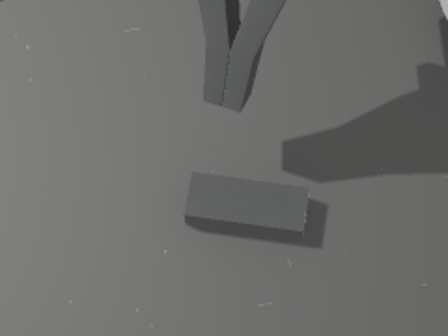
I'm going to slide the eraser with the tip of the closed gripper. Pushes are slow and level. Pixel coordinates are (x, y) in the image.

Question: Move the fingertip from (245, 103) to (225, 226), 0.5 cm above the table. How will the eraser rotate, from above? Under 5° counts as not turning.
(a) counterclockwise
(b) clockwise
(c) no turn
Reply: a
